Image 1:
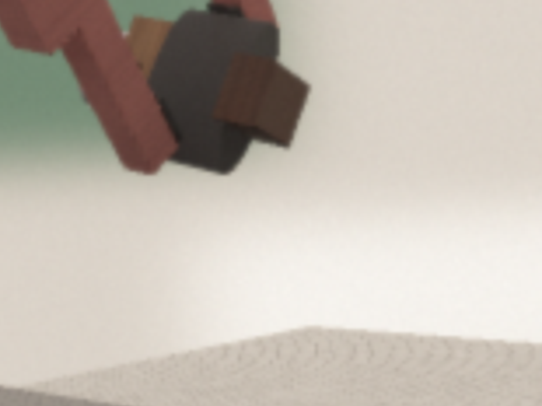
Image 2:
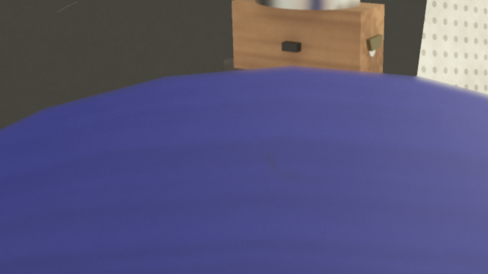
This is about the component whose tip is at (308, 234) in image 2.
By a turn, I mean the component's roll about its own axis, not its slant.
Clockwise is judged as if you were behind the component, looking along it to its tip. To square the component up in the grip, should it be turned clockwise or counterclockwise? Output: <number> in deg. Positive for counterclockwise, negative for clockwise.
28
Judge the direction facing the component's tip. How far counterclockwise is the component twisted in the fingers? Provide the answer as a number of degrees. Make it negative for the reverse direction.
28
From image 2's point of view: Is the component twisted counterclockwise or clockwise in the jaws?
clockwise
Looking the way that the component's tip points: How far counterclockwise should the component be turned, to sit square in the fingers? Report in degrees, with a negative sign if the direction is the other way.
28
